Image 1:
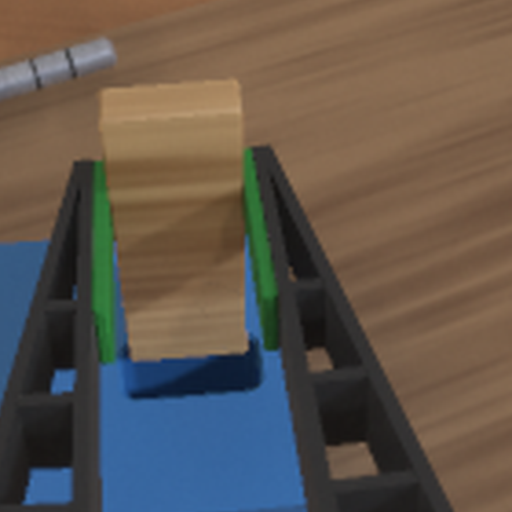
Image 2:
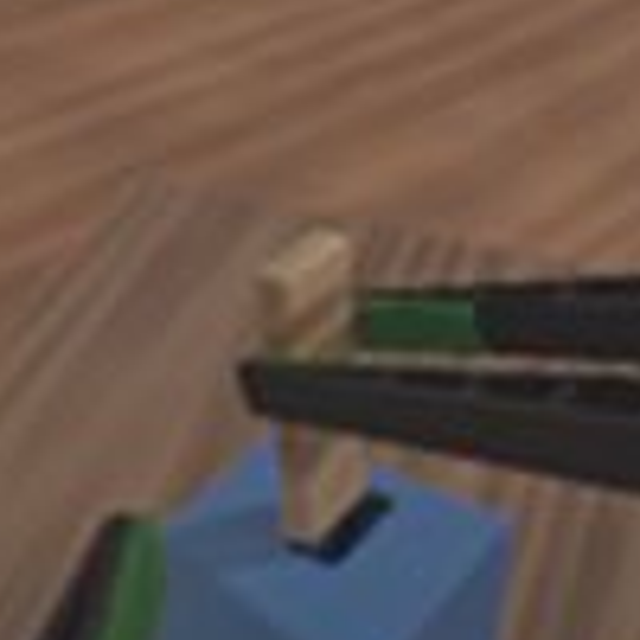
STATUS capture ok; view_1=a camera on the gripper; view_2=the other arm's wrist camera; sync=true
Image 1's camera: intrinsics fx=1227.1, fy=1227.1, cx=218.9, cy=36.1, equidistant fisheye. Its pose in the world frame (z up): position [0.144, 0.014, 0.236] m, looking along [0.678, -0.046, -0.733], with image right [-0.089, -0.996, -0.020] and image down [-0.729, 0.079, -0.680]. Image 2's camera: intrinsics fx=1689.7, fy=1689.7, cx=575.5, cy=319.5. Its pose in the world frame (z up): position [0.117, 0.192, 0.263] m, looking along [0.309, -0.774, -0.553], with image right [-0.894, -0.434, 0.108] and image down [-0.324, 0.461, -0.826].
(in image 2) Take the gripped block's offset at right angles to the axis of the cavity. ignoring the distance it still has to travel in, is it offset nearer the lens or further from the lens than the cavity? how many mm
further from the lens, 1.7 mm
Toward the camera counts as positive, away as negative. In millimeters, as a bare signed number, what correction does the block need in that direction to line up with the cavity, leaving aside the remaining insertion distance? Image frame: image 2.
1.7
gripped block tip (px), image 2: (324, 514)
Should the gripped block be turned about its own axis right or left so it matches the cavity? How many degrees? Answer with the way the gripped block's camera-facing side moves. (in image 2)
0°
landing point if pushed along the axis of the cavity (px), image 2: (324, 516)
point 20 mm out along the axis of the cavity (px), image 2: (348, 425)
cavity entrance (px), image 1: (190, 366)
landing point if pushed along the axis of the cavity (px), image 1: (187, 344)
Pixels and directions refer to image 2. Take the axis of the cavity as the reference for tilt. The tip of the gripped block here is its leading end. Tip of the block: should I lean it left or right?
Left.
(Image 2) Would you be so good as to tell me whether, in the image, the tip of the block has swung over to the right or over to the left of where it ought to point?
It has swung 6° over to the right.
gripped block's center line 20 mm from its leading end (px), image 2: (315, 410)
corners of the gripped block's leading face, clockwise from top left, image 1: (133, 334), (239, 325), (242, 351), (134, 360)
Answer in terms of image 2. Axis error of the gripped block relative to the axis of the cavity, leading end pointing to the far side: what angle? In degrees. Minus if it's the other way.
-4
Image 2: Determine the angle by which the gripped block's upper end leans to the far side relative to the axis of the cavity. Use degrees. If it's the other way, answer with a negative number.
+4
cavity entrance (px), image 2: (343, 523)
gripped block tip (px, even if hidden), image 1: (187, 343)
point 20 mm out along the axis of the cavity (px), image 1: (184, 293)
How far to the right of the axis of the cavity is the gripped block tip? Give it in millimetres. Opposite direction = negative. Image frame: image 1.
-0.1
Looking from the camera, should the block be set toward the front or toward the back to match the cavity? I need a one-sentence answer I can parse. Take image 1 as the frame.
It should be set toward the front.
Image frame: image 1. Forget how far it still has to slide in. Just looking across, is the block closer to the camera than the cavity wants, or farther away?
farther away
